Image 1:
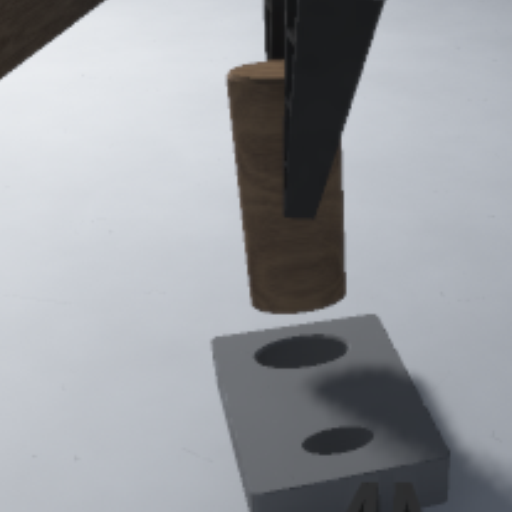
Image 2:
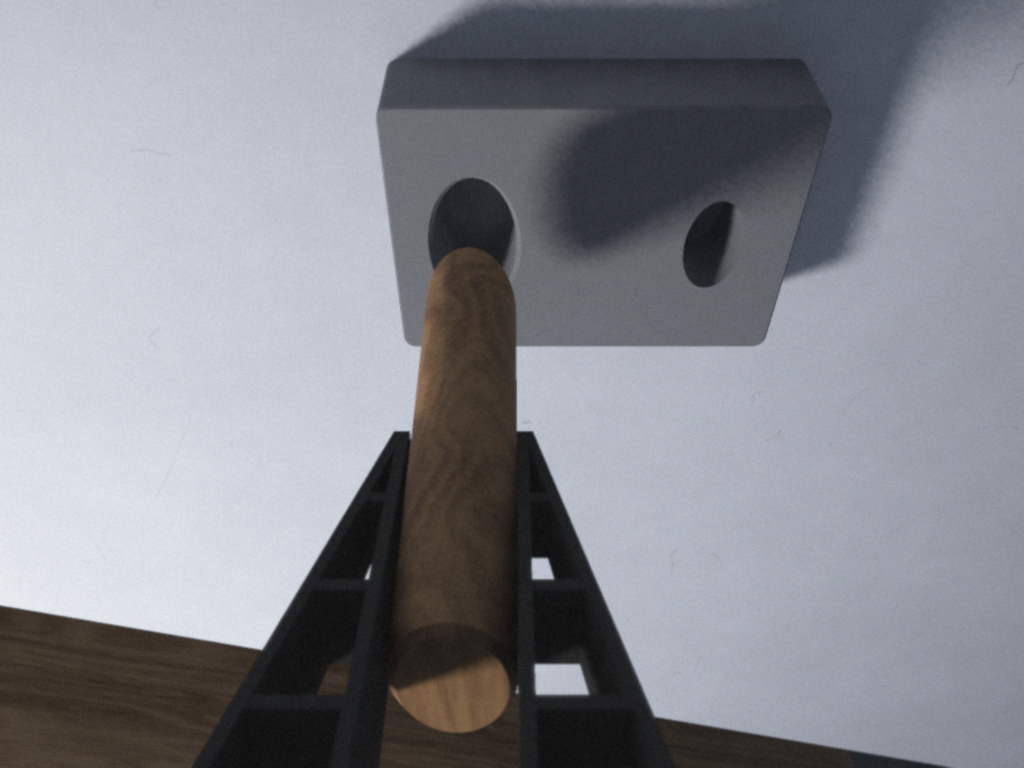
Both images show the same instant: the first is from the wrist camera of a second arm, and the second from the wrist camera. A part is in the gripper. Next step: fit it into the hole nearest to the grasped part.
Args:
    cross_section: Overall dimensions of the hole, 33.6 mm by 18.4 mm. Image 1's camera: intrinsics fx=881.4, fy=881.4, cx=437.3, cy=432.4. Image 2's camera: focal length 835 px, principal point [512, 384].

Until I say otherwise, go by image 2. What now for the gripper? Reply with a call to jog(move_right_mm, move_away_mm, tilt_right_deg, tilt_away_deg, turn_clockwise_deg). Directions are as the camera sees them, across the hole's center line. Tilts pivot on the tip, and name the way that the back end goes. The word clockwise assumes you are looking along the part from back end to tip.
jog(0.0, 0.0, 0, 0, 0)
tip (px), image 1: [299, 301]
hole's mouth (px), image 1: [303, 351]
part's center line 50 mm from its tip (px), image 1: [289, 162]
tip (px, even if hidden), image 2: [471, 310]
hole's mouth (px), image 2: [474, 246]
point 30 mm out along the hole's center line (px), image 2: [470, 340]
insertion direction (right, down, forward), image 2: [0.00, -0.73, 0.69]
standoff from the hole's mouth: 0.0211 m
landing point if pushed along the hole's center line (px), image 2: [474, 246]
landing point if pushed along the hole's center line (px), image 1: [303, 351]
